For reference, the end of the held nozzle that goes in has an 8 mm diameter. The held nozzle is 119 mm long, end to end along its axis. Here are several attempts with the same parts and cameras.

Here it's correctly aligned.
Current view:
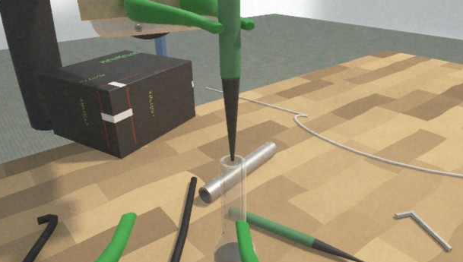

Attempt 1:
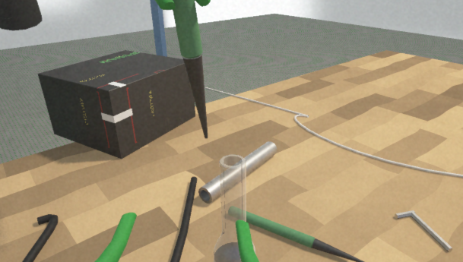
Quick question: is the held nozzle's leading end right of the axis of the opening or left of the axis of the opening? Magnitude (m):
0.0118 m left
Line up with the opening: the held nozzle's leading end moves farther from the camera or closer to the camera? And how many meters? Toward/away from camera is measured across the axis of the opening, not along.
0.0048 m closer

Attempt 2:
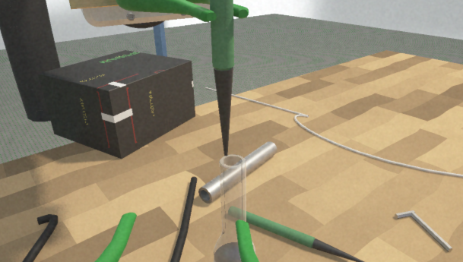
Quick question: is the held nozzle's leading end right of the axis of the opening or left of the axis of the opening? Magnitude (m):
0.0030 m left
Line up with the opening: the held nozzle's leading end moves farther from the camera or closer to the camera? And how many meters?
0.0040 m farther

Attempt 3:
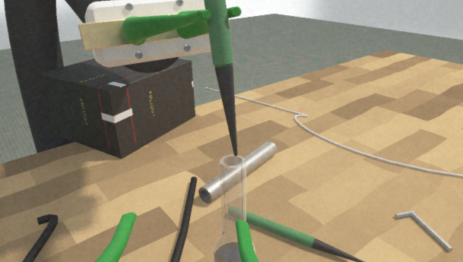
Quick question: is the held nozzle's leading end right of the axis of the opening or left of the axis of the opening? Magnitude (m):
0.0016 m right
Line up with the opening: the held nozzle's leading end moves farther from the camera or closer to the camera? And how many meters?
0.0034 m farther

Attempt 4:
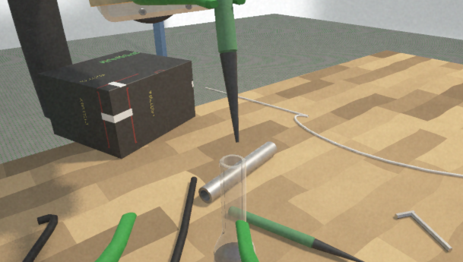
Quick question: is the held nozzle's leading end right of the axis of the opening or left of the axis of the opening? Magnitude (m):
0.0024 m right
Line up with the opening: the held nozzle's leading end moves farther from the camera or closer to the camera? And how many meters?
0.0012 m closer
